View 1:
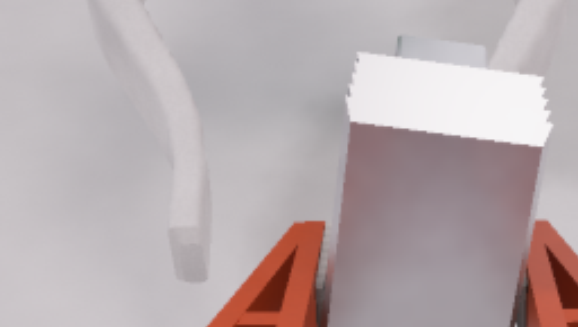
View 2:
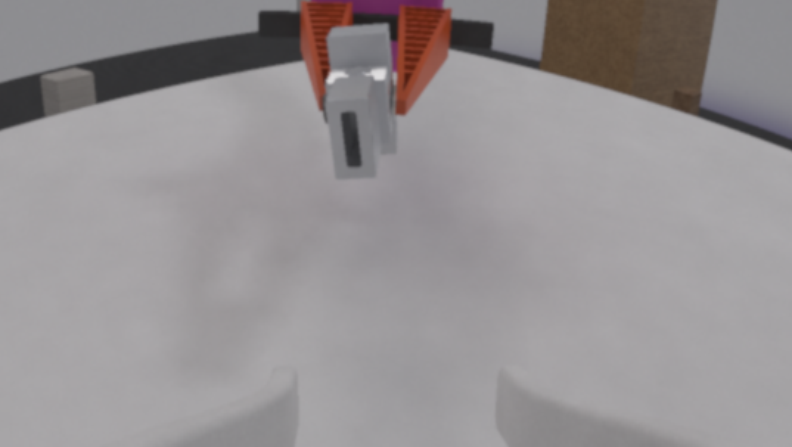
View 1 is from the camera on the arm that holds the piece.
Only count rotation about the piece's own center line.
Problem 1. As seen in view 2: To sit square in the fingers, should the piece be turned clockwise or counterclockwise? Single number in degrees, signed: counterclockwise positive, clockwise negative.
-8
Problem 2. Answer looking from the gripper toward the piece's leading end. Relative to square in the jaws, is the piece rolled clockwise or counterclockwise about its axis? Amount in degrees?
Clockwise, 8°
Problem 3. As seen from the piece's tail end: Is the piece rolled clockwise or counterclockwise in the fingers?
Clockwise
